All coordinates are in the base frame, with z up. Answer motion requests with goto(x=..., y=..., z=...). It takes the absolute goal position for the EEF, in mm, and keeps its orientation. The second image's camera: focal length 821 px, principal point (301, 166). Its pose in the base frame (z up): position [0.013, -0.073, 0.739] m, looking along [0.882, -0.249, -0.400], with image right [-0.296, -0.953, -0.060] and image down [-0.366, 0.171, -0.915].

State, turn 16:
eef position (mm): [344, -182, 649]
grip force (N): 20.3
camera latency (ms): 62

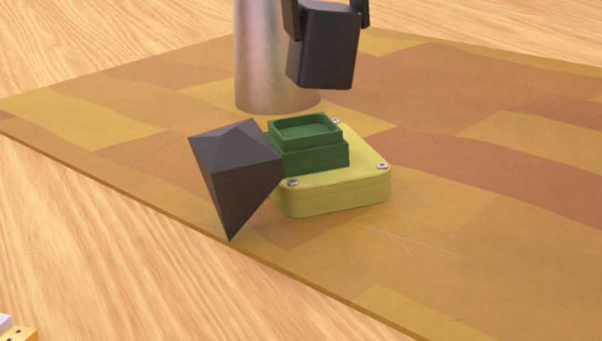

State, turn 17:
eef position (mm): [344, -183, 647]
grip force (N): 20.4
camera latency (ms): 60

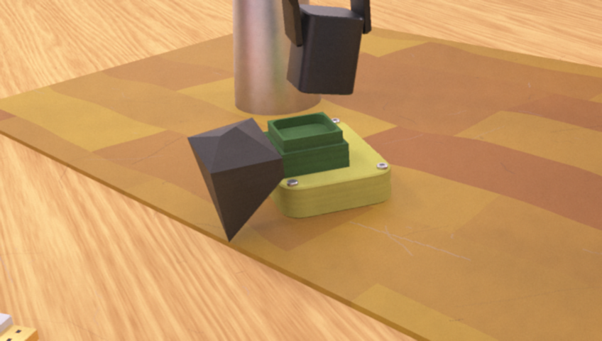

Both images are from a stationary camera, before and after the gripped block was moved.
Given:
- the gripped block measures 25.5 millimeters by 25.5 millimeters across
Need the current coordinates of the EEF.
[344, -183, 647]
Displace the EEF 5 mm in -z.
goto(x=344, y=-183, z=642)
